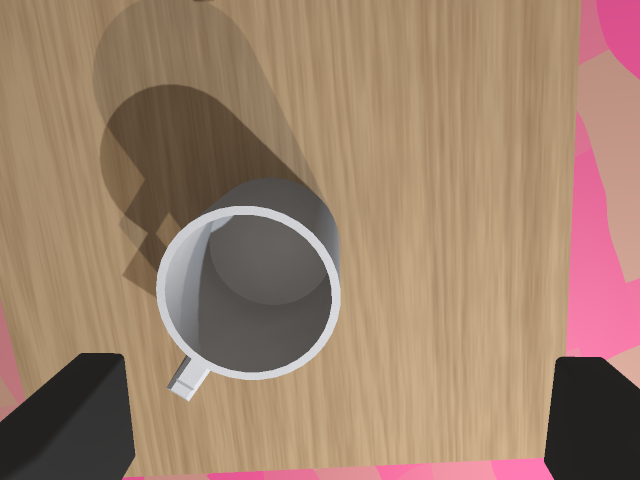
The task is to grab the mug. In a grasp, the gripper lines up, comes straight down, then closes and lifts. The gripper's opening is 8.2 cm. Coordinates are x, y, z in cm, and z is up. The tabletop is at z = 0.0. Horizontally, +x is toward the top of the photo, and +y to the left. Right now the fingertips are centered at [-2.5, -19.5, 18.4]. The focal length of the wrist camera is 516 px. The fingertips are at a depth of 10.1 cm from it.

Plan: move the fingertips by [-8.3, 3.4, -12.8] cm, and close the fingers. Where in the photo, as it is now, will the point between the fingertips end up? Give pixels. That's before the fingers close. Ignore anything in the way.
[263, 409]

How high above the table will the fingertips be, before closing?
5.6 cm

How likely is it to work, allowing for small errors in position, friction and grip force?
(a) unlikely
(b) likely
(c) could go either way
a
